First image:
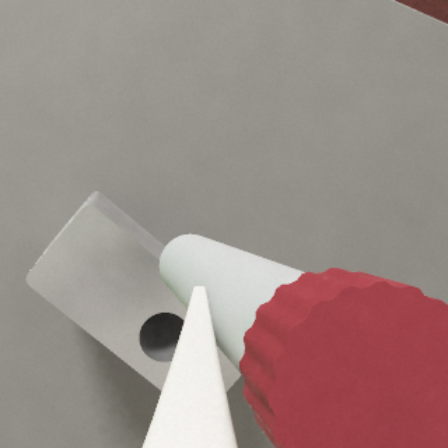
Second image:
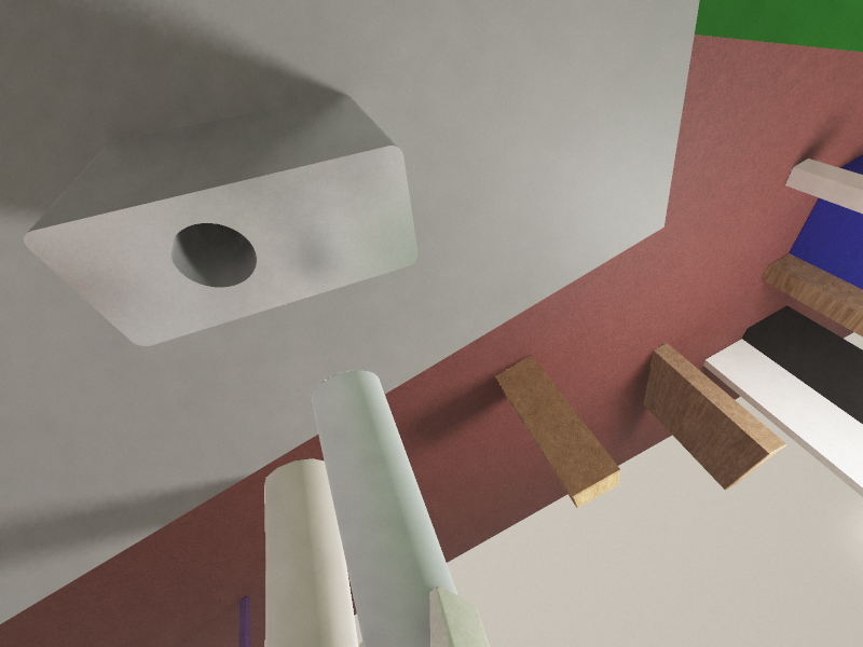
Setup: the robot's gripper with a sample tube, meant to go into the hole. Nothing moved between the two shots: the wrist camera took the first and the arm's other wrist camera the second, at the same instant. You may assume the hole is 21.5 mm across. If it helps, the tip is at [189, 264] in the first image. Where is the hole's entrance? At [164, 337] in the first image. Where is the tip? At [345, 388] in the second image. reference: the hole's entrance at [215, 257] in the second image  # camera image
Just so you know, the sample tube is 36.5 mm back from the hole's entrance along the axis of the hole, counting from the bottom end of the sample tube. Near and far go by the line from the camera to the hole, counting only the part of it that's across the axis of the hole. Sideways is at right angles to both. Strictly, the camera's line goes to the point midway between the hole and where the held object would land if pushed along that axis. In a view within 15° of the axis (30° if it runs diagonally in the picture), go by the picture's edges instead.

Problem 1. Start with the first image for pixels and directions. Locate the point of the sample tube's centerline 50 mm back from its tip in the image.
[239, 299]
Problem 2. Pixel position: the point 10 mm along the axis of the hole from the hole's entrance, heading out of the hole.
[167, 347]
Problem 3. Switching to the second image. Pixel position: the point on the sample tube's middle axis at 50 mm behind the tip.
[400, 577]
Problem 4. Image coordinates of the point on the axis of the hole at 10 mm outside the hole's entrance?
[213, 276]
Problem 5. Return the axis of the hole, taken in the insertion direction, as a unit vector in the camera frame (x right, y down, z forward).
[-0.36, -0.65, 0.67]
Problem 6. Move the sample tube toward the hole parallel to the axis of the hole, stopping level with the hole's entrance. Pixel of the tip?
[327, 312]
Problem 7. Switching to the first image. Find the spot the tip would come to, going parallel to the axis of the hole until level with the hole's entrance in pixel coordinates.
[174, 243]
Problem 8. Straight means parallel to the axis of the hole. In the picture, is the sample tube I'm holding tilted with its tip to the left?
Yes
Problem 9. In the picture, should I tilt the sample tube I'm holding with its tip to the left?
No
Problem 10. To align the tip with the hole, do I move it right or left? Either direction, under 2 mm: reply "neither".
Left
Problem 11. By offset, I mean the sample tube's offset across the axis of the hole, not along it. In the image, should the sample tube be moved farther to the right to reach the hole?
No
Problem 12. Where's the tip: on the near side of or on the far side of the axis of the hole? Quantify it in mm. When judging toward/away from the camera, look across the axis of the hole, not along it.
Near side, 35.6 mm
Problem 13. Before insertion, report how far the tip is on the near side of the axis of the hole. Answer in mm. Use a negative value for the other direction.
35.6
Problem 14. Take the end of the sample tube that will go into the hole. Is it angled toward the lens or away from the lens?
Away from the lens
